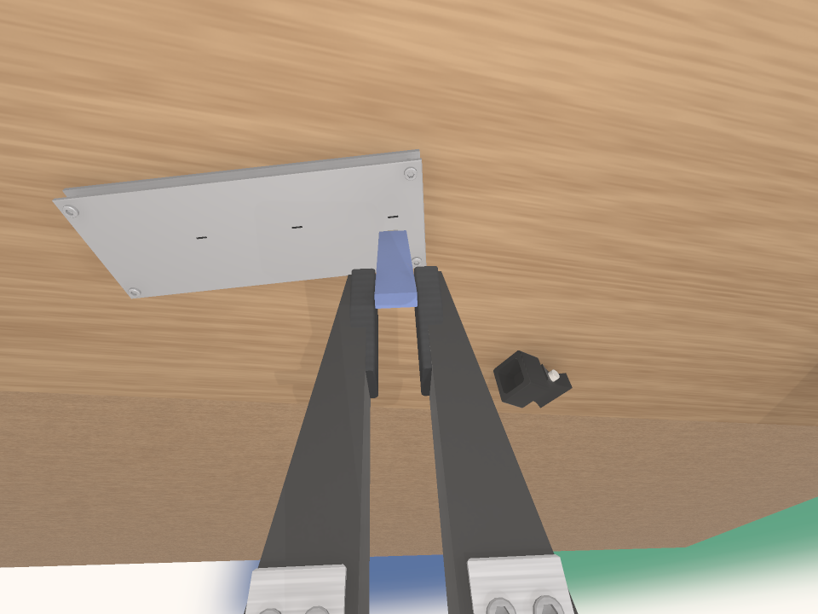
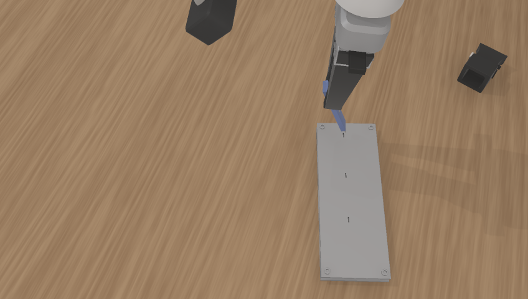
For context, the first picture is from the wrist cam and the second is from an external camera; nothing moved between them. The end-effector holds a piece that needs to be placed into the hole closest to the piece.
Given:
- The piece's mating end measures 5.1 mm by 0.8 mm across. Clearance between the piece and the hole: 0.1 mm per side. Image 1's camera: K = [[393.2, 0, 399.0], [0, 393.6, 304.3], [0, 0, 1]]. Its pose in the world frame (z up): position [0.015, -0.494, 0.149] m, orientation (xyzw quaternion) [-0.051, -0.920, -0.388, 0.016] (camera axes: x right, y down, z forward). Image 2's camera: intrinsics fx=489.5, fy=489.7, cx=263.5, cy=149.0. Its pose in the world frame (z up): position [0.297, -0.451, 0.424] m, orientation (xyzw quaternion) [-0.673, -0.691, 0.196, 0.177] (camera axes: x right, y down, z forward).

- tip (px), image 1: (392,230)
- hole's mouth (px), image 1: (393,216)
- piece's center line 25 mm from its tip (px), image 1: (393,246)
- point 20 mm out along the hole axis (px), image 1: (395,240)
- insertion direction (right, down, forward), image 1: [-0.07, -0.71, 0.70]
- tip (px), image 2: (345,130)
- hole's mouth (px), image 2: (343,135)
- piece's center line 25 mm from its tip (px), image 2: (339,117)
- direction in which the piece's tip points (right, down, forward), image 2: [0.36, 0.48, 0.80]
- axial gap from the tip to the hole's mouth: 10.7 mm
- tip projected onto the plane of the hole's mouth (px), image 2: (344,135)
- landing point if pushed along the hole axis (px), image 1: (391,218)

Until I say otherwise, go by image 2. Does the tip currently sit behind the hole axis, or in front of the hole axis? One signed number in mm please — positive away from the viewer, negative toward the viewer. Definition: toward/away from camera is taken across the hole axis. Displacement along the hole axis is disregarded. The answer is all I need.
-0.7

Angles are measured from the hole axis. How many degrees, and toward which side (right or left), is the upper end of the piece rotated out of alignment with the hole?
20° to the left

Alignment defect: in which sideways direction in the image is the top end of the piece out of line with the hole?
Left

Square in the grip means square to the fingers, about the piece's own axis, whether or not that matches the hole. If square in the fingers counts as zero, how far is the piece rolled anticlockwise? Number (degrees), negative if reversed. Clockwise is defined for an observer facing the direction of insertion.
0
